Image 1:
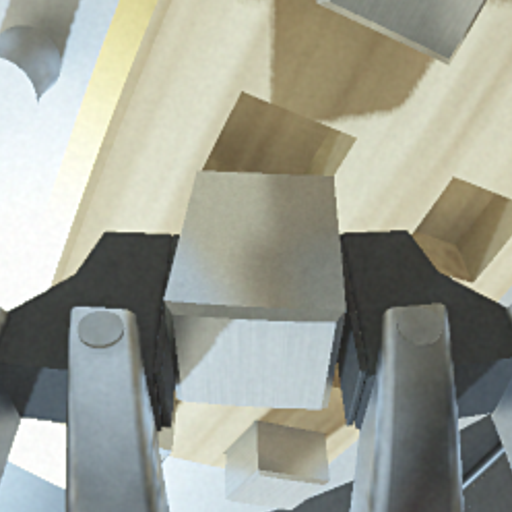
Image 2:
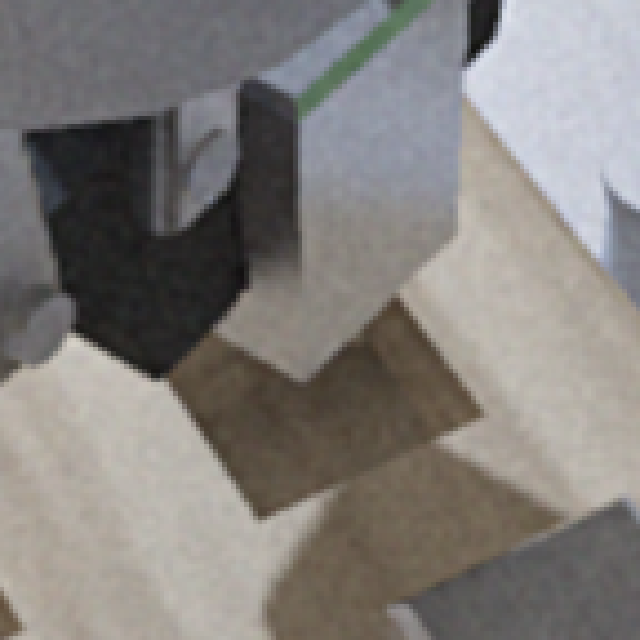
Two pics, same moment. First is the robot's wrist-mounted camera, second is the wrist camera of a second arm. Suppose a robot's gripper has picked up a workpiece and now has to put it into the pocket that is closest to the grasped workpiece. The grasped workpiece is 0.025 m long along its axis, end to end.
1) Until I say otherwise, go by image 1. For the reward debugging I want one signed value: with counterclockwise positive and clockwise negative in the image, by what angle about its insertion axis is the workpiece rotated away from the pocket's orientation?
24°
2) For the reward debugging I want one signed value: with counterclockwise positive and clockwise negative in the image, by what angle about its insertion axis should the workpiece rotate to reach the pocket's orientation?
-24°
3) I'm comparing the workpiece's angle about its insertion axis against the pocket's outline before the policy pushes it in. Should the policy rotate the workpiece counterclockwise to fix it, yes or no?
No.
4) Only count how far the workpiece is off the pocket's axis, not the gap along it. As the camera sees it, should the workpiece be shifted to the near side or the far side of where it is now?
the near side
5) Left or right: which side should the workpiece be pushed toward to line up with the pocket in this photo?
right
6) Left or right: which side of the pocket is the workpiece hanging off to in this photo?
left
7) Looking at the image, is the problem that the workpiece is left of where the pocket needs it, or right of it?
It's left of it.
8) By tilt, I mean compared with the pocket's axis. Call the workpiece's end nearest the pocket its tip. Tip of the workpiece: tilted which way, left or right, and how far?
4° to the right
